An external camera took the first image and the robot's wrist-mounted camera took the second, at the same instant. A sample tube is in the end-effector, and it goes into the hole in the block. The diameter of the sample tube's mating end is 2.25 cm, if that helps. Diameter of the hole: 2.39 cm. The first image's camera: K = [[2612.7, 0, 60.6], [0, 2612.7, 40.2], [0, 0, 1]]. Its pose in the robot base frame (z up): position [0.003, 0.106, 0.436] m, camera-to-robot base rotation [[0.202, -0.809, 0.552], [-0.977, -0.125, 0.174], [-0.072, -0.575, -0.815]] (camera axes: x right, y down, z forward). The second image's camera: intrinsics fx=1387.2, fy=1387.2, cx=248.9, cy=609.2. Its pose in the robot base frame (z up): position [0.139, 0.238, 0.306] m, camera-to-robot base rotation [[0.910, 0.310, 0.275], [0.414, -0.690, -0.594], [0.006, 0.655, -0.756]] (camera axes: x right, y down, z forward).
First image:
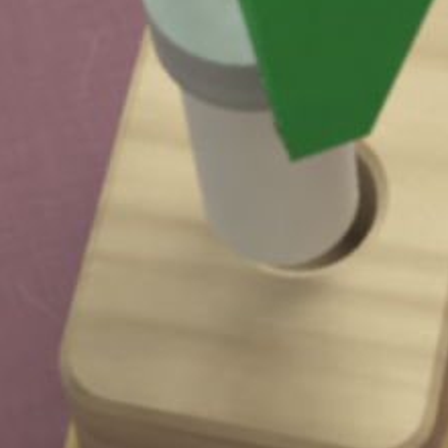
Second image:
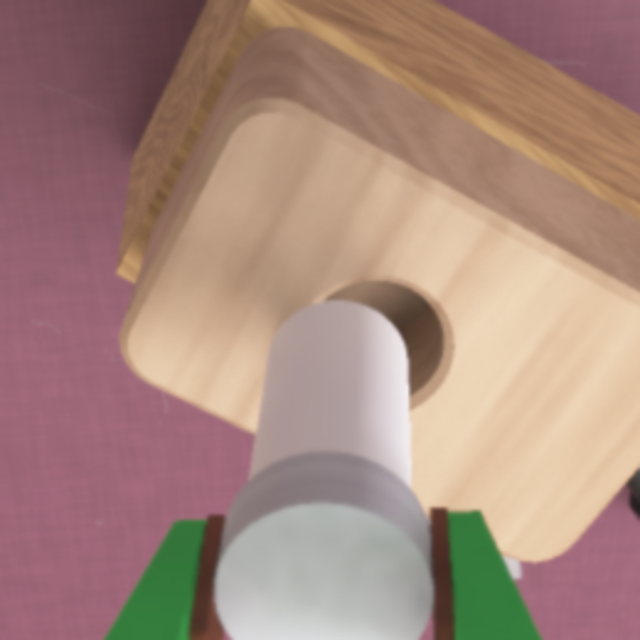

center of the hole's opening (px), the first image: (298, 195)
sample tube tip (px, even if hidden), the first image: (280, 197)
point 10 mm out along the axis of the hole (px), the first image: (297, 164)
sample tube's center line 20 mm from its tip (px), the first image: (271, 135)
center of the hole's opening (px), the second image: (374, 349)
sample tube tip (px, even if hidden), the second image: (337, 363)
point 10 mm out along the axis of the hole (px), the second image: (374, 378)
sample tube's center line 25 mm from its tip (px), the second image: (332, 438)
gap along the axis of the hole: 13 mm
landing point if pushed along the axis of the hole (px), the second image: (338, 325)
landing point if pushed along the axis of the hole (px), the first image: (282, 237)
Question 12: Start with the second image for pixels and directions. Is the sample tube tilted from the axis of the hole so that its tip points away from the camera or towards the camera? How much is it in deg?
3° away
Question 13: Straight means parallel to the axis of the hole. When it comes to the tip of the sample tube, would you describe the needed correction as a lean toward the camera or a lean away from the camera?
Toward
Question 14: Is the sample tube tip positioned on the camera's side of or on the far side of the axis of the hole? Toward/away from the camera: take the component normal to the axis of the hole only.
camera's side
